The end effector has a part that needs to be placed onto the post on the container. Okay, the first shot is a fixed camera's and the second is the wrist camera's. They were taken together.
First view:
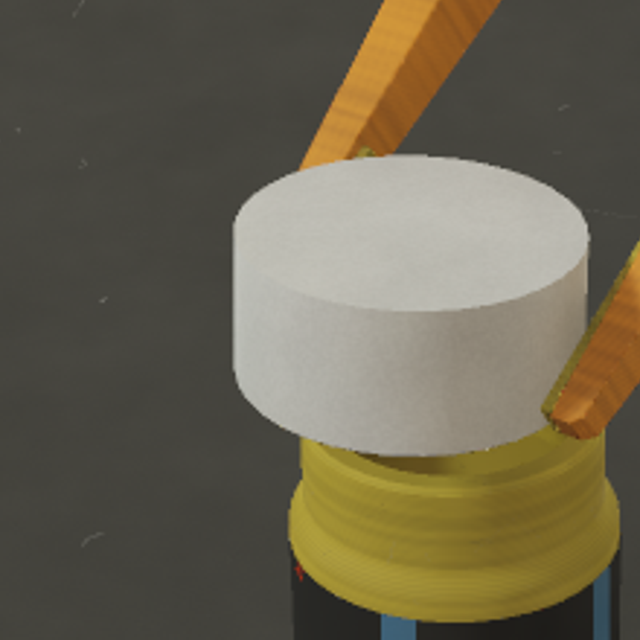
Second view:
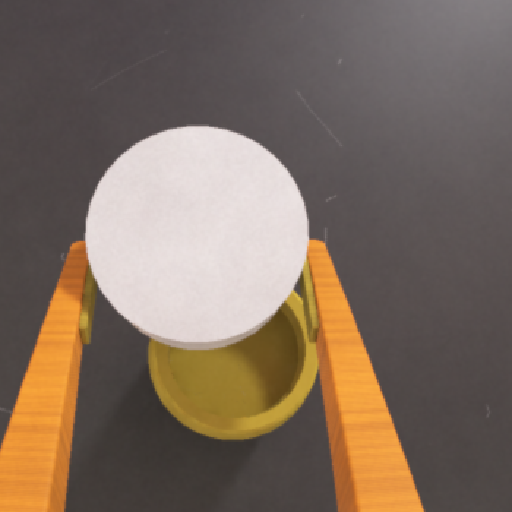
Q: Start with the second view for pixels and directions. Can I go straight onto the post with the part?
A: Not yet. Move the part 0.0118 m right and 0.0247 m toward the bottom of the picture. Then slide it straight on.
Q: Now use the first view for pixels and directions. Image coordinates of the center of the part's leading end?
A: x=408, y=368
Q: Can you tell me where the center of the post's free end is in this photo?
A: x=451, y=410
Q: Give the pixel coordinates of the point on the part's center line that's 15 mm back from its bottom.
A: x=410, y=281
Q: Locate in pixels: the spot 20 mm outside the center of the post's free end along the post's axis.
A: x=449, y=303
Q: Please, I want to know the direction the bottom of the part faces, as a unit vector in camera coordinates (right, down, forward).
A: [0.00, 0.94, 0.34]
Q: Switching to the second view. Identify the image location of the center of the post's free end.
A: x=237, y=349
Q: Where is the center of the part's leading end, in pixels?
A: x=198, y=251
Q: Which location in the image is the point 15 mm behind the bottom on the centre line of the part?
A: x=197, y=238
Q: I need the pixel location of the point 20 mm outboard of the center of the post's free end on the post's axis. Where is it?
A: x=241, y=342
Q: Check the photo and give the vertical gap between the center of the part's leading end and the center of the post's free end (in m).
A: 0.0228
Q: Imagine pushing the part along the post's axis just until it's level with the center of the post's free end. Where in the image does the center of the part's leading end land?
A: x=198, y=269
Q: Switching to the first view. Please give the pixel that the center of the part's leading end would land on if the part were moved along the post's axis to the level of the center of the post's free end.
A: x=412, y=495
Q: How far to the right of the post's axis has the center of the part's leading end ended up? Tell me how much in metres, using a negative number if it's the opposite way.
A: -0.0068
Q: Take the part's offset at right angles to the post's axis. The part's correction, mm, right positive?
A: 6.8 mm
